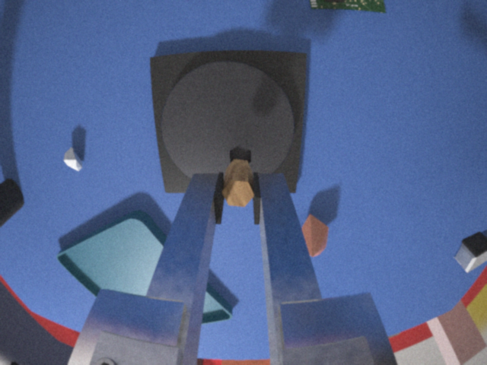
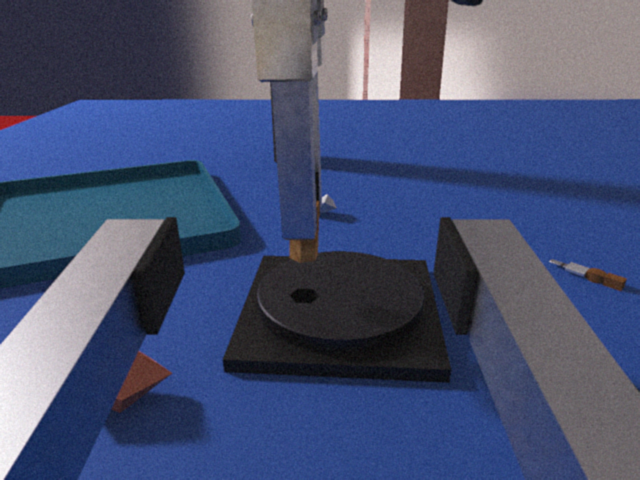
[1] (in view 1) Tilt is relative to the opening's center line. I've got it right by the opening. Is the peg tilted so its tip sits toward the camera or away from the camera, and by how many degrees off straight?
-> Tip away from the camera, 2°

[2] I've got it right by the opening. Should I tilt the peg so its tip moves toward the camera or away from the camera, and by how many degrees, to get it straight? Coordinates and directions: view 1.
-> Tip toward the camera, 2°

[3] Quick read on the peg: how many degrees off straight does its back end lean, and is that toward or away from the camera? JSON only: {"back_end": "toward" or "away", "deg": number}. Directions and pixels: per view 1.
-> {"back_end": "toward", "deg": 2}

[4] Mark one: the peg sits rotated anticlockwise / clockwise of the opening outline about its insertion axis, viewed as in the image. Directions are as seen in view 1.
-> anticlockwise
